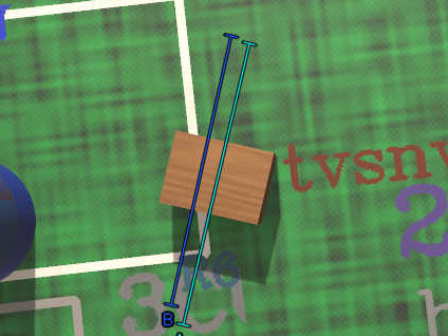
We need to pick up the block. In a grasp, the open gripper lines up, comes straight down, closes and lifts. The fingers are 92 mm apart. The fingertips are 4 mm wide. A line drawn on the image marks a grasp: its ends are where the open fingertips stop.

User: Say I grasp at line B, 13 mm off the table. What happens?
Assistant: It's held firmly, and lifts cleanly.
